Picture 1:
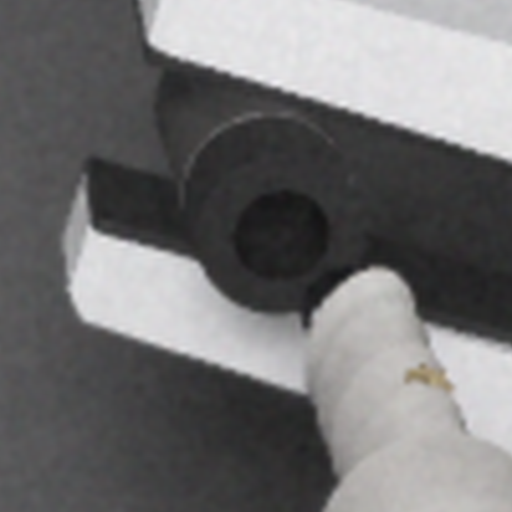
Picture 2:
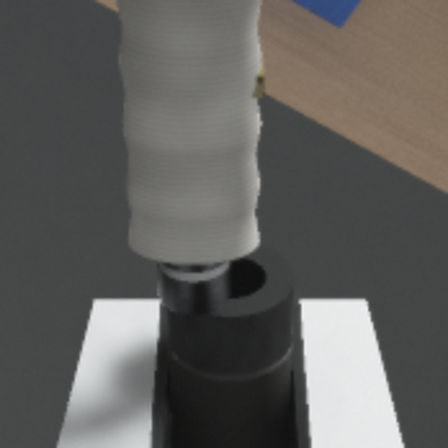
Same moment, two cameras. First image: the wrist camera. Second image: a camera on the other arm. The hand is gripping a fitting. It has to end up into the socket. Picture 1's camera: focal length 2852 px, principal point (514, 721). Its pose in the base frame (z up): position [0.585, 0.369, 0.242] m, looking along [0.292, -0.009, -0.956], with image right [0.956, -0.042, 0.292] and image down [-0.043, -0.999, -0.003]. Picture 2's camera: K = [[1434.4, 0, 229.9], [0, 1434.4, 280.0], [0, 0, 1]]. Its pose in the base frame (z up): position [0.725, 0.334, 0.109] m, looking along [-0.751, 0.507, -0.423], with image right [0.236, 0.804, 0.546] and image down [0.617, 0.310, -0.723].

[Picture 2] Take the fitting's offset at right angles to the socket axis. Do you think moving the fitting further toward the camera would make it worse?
Yes
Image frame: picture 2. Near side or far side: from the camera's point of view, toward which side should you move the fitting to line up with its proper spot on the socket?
Far side
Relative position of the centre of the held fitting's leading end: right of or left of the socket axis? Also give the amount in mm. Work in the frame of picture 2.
left, 3.2 mm
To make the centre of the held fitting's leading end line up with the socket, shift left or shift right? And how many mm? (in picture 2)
right, 3.2 mm
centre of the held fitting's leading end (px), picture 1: (344, 307)
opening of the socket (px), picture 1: (281, 235)
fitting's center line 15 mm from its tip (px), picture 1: (384, 409)
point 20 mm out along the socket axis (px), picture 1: (331, 369)
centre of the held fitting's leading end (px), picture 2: (194, 294)
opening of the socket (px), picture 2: (230, 276)
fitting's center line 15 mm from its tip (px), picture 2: (191, 145)
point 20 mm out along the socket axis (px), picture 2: (230, 80)
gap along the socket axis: 2.0 mm
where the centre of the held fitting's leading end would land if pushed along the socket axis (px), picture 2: (195, 312)
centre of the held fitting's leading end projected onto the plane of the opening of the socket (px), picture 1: (339, 295)
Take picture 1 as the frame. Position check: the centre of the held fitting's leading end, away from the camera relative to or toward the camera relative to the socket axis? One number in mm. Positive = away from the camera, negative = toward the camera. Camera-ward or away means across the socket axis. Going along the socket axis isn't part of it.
5.7
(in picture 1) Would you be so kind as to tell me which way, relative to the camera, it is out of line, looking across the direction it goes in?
Away from the camera
